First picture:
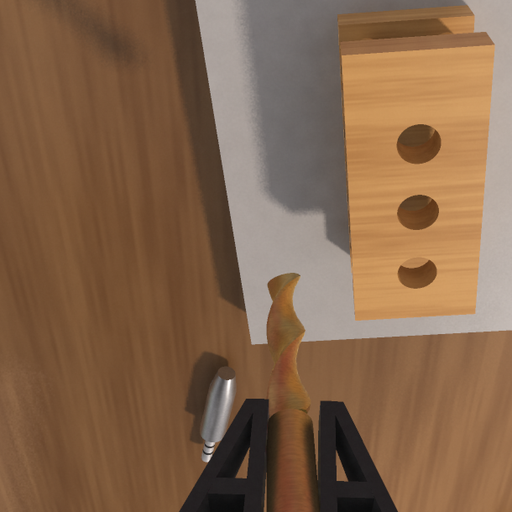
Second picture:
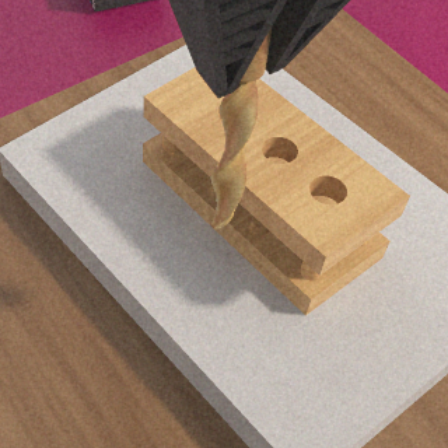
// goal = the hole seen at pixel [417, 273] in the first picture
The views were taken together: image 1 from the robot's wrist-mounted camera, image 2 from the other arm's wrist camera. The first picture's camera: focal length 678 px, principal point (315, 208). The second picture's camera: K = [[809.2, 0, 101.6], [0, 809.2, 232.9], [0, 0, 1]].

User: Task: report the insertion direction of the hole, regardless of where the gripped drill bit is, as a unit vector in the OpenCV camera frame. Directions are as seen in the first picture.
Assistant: [0.00, -0.54, 0.84]
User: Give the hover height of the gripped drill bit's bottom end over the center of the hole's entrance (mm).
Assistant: 6.7
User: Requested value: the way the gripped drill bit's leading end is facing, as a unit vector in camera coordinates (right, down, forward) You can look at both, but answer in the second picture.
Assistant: [0.02, 0.66, 0.75]
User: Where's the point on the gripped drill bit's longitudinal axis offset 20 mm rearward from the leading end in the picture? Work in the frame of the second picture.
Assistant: (232, 149)
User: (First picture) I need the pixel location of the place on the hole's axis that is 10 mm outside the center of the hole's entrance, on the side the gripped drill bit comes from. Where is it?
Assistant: (423, 303)
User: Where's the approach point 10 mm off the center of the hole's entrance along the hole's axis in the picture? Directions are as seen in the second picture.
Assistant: (337, 161)
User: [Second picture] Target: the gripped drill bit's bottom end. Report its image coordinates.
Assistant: (222, 218)
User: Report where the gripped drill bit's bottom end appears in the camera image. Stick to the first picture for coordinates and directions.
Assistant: (283, 280)
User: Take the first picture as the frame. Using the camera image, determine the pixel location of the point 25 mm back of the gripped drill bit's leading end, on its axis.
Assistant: (287, 363)
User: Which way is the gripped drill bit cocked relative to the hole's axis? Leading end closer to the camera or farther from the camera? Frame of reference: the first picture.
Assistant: Farther
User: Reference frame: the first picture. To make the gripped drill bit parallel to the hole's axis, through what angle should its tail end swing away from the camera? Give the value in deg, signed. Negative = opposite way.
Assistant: 4
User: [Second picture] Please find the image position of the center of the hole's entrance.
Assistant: (328, 190)
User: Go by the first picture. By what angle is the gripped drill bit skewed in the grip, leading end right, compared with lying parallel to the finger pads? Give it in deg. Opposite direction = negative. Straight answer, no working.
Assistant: -4
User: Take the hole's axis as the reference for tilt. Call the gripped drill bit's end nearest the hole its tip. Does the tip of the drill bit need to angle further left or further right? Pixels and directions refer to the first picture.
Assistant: Further right
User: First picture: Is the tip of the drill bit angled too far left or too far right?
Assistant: Too far left
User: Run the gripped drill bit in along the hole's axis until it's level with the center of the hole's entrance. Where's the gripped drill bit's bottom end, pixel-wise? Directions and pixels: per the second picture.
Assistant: (219, 237)
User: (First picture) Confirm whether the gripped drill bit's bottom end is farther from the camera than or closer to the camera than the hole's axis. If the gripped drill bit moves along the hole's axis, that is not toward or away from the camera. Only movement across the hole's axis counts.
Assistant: Closer
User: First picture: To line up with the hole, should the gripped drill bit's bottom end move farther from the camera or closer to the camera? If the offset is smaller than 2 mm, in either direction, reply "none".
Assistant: Farther
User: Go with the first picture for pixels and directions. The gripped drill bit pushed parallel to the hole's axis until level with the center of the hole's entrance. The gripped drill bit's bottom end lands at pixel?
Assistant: (285, 261)
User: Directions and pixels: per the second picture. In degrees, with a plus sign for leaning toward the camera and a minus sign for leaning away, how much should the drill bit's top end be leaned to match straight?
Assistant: +5°
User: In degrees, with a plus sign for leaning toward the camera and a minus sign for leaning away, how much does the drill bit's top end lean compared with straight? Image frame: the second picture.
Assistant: -5°
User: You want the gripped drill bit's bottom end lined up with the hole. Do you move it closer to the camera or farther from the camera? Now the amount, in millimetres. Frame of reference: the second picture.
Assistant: 19.8 mm farther
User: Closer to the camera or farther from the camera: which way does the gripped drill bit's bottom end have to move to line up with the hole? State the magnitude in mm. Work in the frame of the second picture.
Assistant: 19.8 mm farther
